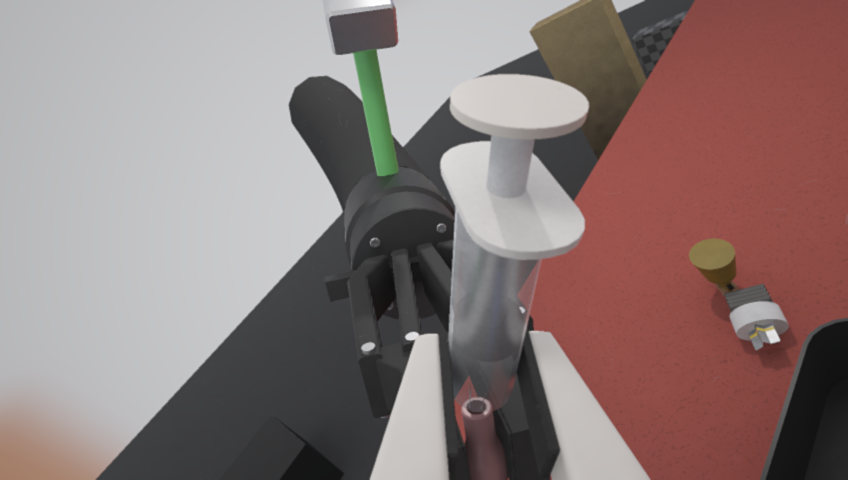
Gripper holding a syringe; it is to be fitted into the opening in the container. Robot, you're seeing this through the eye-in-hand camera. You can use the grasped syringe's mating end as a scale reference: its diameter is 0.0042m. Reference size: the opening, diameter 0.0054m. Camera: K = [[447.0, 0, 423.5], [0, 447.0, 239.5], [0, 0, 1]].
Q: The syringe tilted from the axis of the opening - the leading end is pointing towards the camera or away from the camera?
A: Away

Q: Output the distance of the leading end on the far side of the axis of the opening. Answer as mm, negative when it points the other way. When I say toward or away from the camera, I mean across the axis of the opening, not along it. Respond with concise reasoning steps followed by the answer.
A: Leading end at (475, 405), opening at (476, 407)
Gap along the axis ≈ 0.7 mm
Pushed straight in, it lands at (476, 408)
Its miss has a component of 1.0 px towards the camera
Scale that way ≈ 2.79 px/mm
Offset = 1.0 / 2.79 = 0.4 mm
=> -0.4

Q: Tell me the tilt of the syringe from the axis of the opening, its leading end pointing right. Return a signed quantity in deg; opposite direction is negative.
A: -9

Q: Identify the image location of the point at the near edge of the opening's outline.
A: (477, 414)

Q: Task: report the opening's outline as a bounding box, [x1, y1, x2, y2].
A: [466, 399, 486, 414]

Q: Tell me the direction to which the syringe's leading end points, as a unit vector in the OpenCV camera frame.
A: [0.00, 0.77, 0.64]

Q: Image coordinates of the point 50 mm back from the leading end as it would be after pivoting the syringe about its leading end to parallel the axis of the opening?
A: (448, 228)

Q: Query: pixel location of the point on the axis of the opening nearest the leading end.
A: (476, 404)
